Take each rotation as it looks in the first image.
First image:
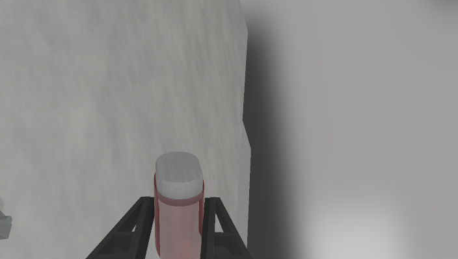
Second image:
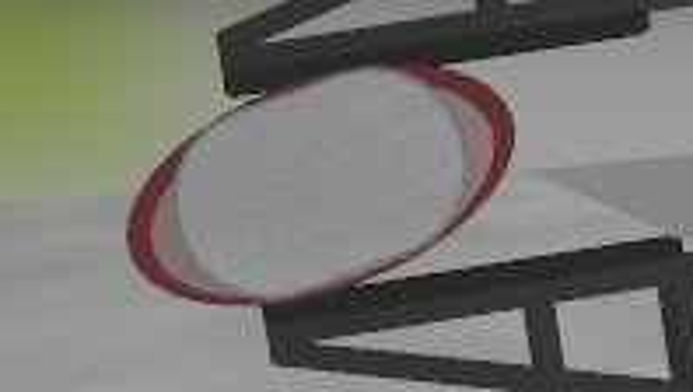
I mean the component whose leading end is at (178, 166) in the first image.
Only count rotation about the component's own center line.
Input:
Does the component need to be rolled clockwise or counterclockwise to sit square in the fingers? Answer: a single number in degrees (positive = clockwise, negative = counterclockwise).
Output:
11
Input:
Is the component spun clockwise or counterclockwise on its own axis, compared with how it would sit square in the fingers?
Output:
Counterclockwise
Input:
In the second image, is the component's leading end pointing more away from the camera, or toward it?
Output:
Toward
